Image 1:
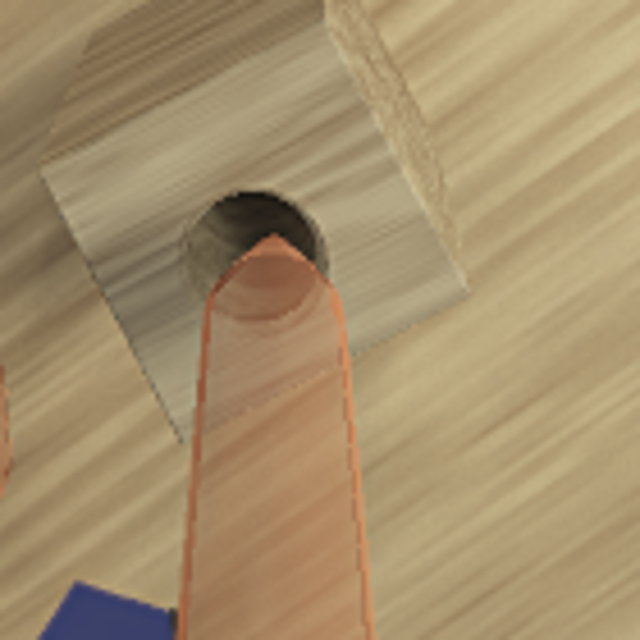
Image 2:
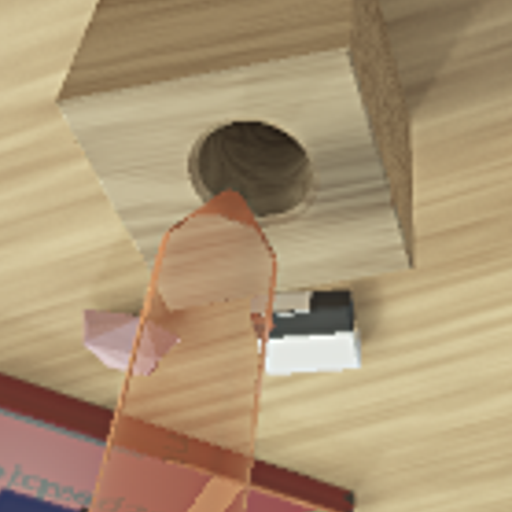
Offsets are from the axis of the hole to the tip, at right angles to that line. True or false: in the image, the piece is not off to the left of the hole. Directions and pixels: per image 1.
True
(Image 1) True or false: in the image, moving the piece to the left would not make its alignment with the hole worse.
True
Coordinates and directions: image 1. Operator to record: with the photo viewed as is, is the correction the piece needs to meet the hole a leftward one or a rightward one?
Leftward
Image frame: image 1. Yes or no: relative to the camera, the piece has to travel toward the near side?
No
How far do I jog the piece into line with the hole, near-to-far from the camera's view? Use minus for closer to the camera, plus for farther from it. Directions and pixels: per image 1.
+3.3 mm
